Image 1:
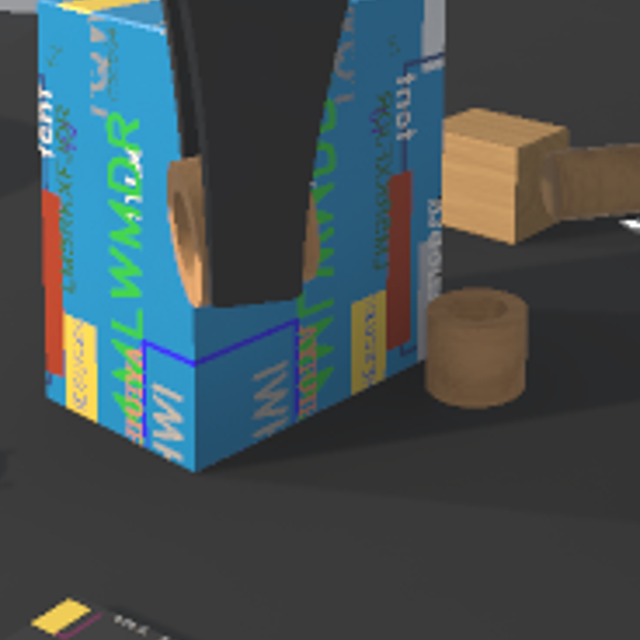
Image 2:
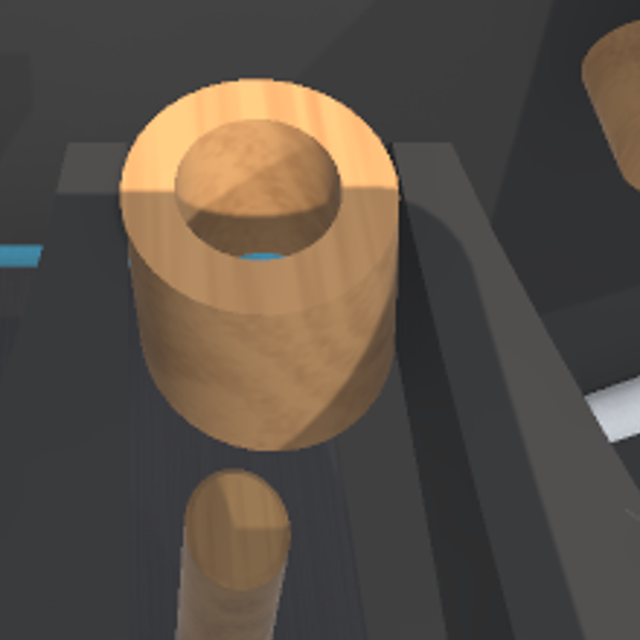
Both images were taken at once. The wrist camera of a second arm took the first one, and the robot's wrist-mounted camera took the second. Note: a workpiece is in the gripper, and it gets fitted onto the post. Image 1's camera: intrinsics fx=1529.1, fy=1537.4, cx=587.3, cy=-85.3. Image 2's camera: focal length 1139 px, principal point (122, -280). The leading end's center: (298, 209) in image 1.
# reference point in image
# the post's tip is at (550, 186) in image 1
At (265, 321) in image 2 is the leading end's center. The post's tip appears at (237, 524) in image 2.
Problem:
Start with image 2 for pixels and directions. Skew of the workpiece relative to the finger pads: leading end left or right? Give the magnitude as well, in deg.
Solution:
Right, 6 degrees

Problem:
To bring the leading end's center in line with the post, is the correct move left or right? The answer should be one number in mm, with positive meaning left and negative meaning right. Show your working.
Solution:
Leading end at (265, 321), post at (237, 524)
Gap along the axis ≈ 40.8 mm
Pushed straight on, it lands at (238, 528)
Its miss has a component of 1.2 px right
Scale that way ≈ 9.75 px/mm
Offset = 1.2 / 9.75 = 0.1 mm
Answer: 0.1

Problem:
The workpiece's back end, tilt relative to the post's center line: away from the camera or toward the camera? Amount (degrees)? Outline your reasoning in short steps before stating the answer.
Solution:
Leading end at (265, 321)
10 mm back along its center line: (261, 245)
If it were straight, that would be at (274, 254)
The difference has a component of 7.0 px away from the camera
At about 11.53 px/mm, that's 7.0 / 11.53 = 0.6 mm
Its back end leans asin(0.6 / 10) = 3° that way, so its leading end points toward the camera
Answer: Away, 3 degrees

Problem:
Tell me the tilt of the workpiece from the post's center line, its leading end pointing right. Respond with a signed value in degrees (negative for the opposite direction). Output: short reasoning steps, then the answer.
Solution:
Leading end at (265, 321)
10 mm back along its center line: (261, 245)
If it were straight, that would be at (274, 254)
The difference has a component of 14.6 px left
At about 12.67 px/mm, that's 14.6 / 12.67 = 1.2 mm
Its back end leans asin(1.2 / 10) = 7° that way, so its leading end points right
Answer: 7

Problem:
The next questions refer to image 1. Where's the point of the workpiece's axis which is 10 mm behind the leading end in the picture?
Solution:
(232, 223)

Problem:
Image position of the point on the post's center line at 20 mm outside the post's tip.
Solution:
(430, 198)

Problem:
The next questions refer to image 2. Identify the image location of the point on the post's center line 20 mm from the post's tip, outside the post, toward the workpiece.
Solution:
(249, 433)

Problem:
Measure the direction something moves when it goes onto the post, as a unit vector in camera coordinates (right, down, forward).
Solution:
[0.00, 0.83, 0.56]

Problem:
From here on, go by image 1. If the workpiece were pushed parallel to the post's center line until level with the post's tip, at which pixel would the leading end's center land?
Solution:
(550, 184)
